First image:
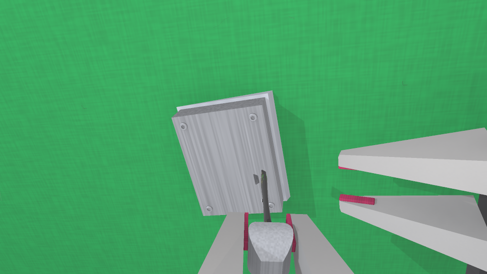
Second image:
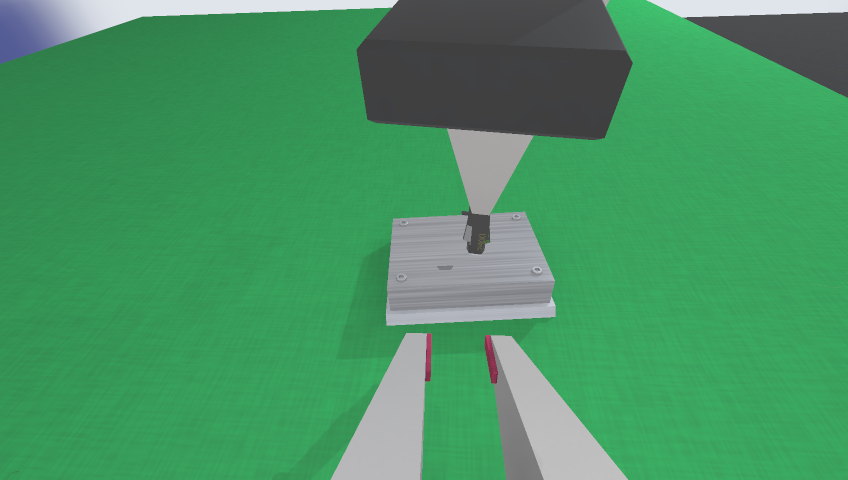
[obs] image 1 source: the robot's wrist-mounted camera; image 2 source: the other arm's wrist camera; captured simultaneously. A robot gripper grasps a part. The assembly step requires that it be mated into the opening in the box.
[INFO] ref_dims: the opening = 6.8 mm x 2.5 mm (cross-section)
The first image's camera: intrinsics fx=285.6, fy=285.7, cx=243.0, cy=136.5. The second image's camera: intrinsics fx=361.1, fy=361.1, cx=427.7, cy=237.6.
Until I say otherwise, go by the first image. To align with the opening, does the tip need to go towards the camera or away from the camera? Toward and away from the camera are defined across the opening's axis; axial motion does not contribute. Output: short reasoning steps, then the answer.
The first image: tip at (263, 174), opening at (256, 179)
The second image: tip at (475, 252), opening at (445, 267)
Let g be the gap along the axis, d the offset away from the first image's camera, and s the offset to the right in the first image
s ≈ 2.9 mm
In the first image it looks -2.8 mm out along the axis: 0.57 g + 0.82 d - 0.01 s = -2.8
In the second image it looks 11.1 mm across the axis (right is positive): -0.95 d - 0.31 s = 11.1
Solving: g = 13.3 mm, d = -12.6 mm
Answer: Away
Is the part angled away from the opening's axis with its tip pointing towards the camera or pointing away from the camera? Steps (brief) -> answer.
Tip at (263, 174)
50 mm back along its center line: (270, 253)
If it were straight, that would be at (245, 257)
The difference has a component of 8.1 px towards the camera
At about 2.19 px/mm, that's 8.1 / 2.19 = 3.7 mm
Its rear end leans asin(3.7 / 50) = 4° that way, so its tip points away from the camera
Answer: Away
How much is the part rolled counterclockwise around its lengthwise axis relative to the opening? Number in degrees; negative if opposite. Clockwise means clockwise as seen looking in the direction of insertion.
-13
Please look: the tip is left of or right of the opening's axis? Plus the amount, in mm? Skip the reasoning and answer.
Right, 2.9 mm
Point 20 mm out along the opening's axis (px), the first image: (250, 202)
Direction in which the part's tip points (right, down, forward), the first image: [0.02, -0.39, 0.92]
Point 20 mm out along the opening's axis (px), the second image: (444, 228)
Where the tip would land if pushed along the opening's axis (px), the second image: (473, 279)
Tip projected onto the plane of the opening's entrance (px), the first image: (266, 161)
